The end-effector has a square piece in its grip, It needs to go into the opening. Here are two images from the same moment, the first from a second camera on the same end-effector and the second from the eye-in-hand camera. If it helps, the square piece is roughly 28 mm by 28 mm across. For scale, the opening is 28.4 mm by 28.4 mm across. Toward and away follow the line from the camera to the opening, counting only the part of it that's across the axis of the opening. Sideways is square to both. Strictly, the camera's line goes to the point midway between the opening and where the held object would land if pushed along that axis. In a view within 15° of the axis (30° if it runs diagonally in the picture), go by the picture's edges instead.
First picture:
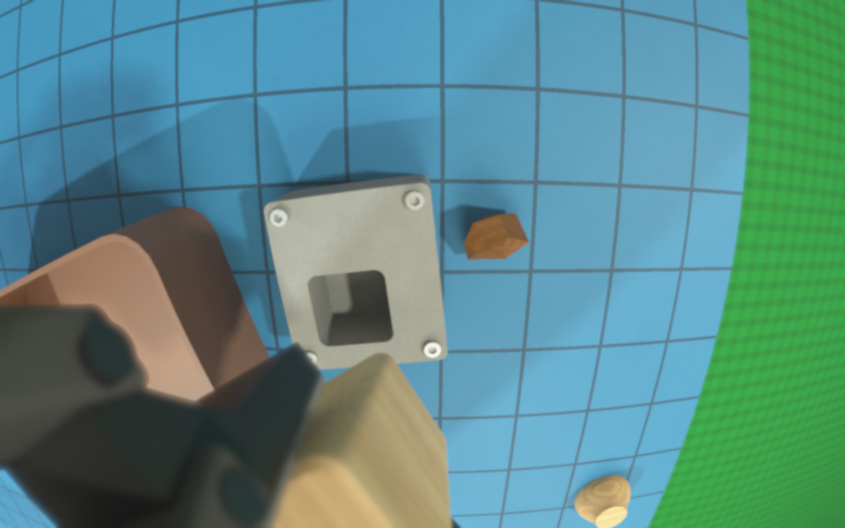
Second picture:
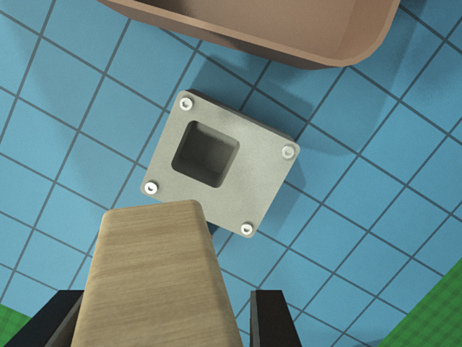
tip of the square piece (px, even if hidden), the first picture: (368, 425)
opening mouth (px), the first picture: (350, 309)
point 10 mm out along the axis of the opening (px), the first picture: (346, 321)
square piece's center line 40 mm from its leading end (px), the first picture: (331, 518)
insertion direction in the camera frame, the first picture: [0.00, -0.29, 0.96]
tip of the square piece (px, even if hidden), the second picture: (157, 240)
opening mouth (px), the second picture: (205, 155)
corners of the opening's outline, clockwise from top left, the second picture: (190, 117), (242, 142), (219, 190), (168, 168)
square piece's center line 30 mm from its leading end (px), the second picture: (161, 325)
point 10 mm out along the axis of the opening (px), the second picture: (203, 160)
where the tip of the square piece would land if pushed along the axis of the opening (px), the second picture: (189, 175)
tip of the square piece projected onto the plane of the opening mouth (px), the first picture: (388, 313)

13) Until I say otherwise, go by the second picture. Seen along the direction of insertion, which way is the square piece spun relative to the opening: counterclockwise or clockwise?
It's spun counterclockwise.

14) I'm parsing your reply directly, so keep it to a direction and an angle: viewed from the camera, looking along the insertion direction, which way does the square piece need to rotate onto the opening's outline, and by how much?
clockwise 25°

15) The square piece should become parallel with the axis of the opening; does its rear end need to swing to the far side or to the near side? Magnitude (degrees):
near side, 1 degree

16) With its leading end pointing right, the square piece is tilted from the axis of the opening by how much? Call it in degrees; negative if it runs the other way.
-17

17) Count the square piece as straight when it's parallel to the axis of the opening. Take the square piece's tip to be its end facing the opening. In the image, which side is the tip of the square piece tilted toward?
Left

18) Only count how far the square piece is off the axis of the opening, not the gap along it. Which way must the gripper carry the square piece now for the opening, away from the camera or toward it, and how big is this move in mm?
Toward the camera, 13.4 mm.

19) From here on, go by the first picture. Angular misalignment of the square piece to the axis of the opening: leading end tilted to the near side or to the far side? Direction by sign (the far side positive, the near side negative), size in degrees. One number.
16

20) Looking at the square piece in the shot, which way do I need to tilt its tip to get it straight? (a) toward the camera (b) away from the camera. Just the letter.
a
